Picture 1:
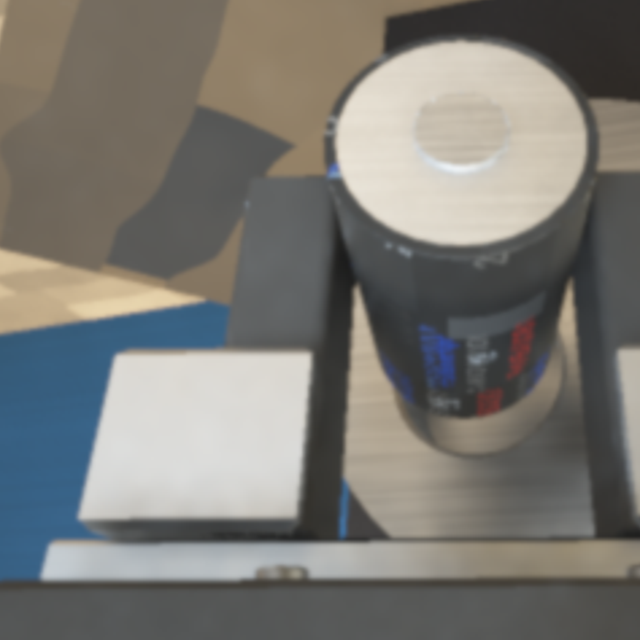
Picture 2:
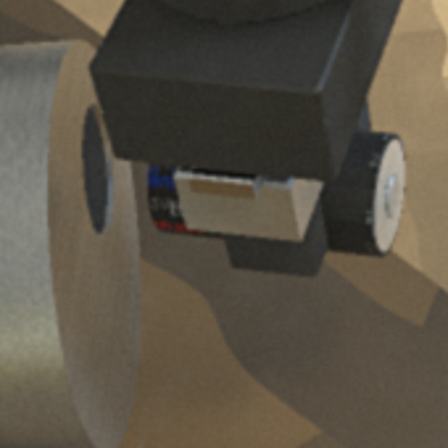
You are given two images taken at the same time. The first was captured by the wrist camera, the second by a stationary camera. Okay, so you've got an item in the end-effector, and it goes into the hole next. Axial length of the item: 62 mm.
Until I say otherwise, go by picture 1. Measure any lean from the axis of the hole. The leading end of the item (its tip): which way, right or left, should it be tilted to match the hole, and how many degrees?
Right, 15°

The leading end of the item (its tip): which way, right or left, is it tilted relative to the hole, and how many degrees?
Left, 15°
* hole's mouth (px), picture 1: (477, 366)
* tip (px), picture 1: (463, 330)
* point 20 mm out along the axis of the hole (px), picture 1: (450, 329)
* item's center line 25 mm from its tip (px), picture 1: (462, 269)
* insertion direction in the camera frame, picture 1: [0.28, 0.52, 0.81]
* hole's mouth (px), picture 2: (98, 171)
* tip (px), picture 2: (170, 171)
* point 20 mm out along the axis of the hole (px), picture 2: (172, 165)
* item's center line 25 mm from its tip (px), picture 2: (259, 181)
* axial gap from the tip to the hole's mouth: 19.6 mm
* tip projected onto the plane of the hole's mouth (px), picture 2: (97, 177)
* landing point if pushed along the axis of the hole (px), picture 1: (489, 366)

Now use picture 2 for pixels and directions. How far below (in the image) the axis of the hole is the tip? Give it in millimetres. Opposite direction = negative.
+1.5

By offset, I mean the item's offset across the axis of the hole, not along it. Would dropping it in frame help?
No
